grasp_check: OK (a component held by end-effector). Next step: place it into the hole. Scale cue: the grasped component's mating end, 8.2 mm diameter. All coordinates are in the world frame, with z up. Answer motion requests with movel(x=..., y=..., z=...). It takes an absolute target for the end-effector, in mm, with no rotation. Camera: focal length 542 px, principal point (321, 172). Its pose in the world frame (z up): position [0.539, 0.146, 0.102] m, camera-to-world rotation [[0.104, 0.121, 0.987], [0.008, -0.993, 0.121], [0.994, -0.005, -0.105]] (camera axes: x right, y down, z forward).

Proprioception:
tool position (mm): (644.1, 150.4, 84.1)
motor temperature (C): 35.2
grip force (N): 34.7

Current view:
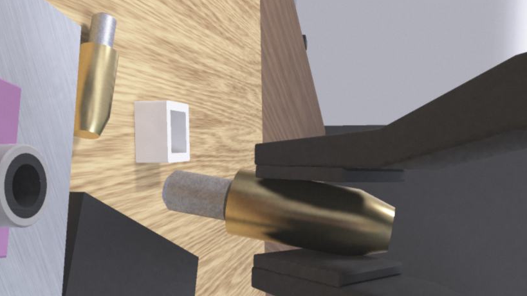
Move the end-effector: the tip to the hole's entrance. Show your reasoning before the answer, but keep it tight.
Now at (644.1, 150.4, 84.1)
Move by (-4.2, 0.3, -27.2)
x: 644.1 - 4.2 = 639.9
y: 150.4 + 0.3 = 150.7
z: 84.1 - 27.2 = 56.9
Answer: movel(x=639.9, y=150.7, z=56.9)
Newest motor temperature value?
35.2 C
